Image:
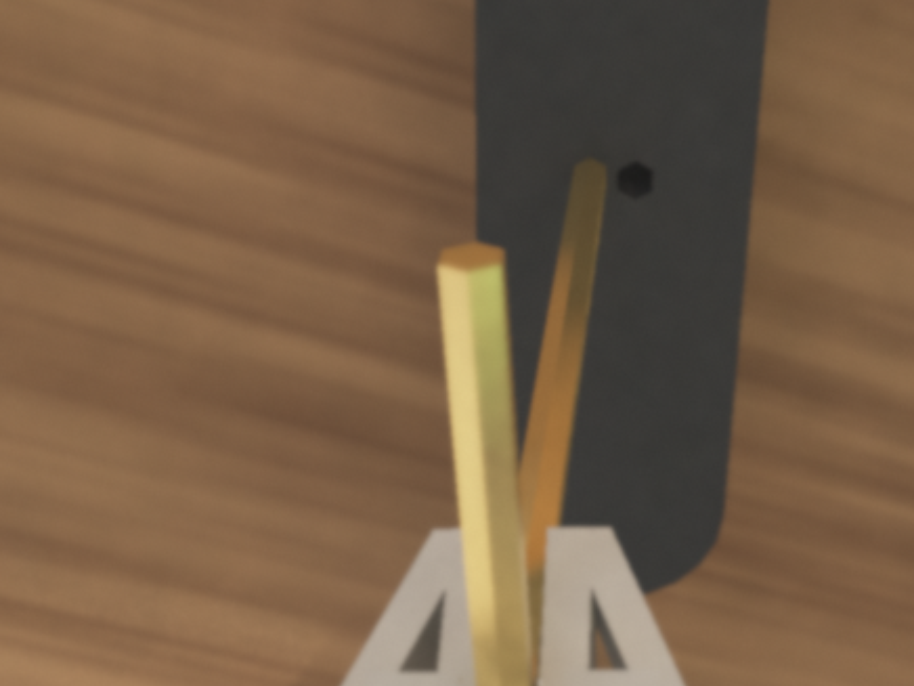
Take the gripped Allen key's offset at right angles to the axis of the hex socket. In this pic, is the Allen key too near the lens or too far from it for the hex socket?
Too near
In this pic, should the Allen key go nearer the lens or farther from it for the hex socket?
Farther
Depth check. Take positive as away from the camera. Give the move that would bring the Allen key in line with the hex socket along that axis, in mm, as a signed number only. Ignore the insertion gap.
+1.2
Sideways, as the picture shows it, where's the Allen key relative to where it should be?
Too far left
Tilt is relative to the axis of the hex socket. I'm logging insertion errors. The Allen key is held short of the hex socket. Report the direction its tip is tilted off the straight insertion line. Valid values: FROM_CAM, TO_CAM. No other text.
FROM_CAM
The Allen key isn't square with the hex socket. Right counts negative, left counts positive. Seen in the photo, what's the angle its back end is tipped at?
5°
